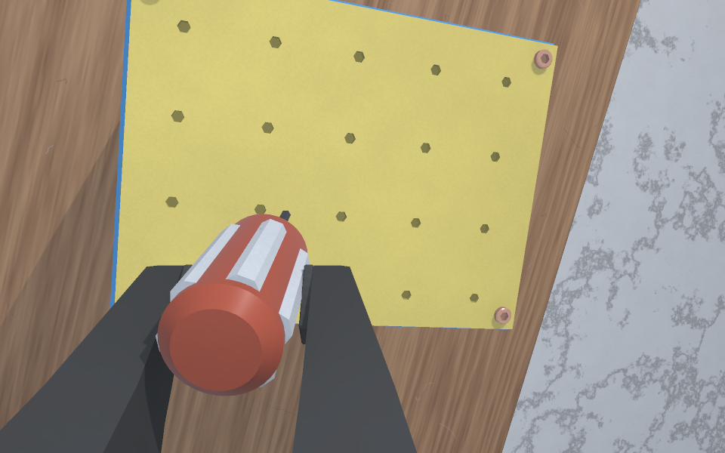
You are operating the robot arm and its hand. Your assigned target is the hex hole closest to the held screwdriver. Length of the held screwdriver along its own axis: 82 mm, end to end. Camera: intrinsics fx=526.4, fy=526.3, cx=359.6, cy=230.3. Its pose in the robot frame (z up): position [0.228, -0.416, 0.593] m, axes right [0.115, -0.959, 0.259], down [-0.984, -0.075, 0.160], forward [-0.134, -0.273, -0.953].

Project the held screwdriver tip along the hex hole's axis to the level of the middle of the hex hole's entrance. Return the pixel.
(283, 212)

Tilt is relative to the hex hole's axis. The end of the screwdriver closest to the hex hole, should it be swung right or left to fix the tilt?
It should be swung left.

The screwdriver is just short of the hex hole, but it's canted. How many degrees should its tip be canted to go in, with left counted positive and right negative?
+15°

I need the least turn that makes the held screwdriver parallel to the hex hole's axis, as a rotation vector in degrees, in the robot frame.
[14, 9, 0]

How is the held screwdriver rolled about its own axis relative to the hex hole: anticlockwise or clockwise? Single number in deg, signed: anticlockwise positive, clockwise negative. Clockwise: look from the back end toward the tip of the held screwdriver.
8

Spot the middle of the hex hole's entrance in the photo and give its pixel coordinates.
(260, 209)

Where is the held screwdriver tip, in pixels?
(285, 214)

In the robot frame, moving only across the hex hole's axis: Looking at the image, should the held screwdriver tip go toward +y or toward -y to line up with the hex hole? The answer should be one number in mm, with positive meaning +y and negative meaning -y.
7

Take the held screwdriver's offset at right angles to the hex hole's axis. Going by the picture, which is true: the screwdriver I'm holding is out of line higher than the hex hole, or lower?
lower

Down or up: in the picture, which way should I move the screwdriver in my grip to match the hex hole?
up

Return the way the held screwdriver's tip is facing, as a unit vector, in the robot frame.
[0.16, -0.24, -0.96]

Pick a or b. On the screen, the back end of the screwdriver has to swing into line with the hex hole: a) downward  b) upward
b

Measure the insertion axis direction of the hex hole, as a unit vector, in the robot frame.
[0.00, 0.00, -1.00]

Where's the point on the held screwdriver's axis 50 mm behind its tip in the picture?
(254, 275)

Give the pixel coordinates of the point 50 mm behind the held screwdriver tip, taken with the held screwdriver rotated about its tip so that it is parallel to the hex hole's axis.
(314, 244)

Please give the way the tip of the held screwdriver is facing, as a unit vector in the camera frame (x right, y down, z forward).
[0.00, -0.29, 0.96]

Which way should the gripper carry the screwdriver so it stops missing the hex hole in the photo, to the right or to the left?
It should carry it to the left.

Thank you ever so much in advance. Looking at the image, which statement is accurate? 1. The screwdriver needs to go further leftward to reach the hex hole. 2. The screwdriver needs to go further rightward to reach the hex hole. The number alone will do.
1

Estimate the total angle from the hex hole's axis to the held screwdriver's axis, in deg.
17°
